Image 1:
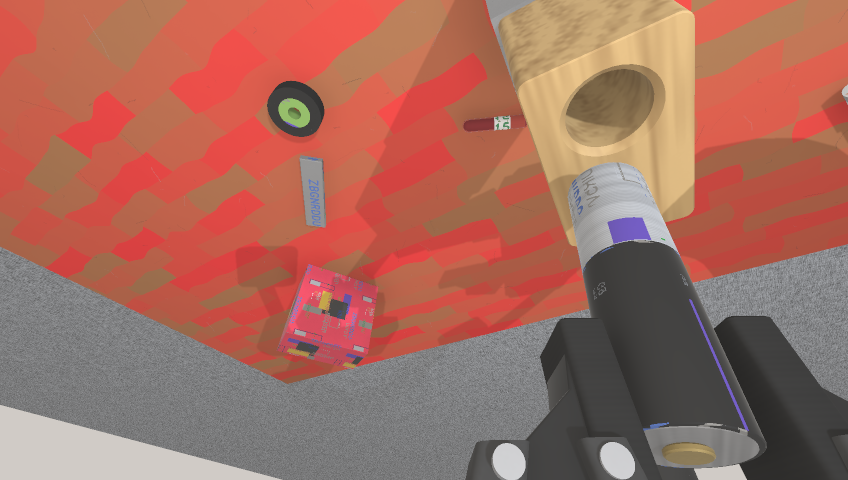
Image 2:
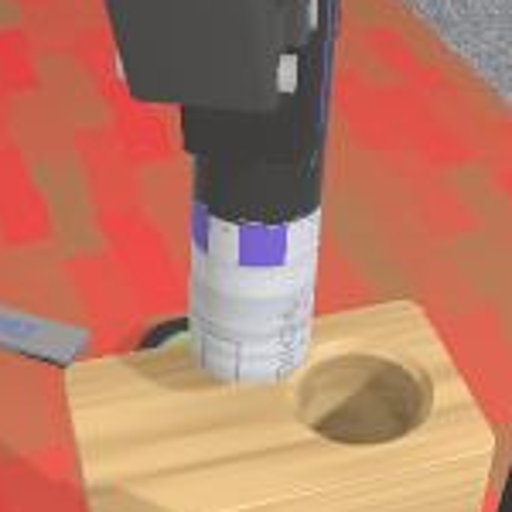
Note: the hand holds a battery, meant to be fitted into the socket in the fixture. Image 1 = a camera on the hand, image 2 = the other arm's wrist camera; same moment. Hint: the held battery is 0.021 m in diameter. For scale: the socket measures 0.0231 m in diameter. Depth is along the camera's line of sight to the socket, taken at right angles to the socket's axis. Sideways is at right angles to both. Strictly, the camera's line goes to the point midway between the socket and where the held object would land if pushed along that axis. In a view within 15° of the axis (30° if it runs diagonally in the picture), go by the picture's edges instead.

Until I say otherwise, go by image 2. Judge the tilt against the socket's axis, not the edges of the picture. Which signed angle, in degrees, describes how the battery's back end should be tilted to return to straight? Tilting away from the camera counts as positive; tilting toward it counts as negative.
-6.0°
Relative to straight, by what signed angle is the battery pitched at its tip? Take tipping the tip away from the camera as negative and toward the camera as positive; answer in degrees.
+6.0°
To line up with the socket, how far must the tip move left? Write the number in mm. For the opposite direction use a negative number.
-19.8
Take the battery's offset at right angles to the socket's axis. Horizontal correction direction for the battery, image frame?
right
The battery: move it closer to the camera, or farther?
Closer
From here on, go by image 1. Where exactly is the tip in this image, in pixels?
(605, 191)
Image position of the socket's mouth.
(610, 114)
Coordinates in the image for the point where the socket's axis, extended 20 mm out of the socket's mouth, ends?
(636, 156)
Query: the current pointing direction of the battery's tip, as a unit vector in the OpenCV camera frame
[0.15, -0.70, 0.70]
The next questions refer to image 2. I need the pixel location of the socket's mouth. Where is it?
(359, 389)
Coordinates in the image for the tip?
(249, 347)
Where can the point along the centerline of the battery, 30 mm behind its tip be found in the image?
(256, 199)
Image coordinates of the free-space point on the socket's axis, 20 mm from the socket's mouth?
(364, 306)
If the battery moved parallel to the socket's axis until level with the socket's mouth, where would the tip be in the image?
(249, 384)
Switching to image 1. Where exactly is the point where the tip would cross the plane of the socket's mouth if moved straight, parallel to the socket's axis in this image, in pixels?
(596, 172)
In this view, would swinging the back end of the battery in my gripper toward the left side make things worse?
Yes
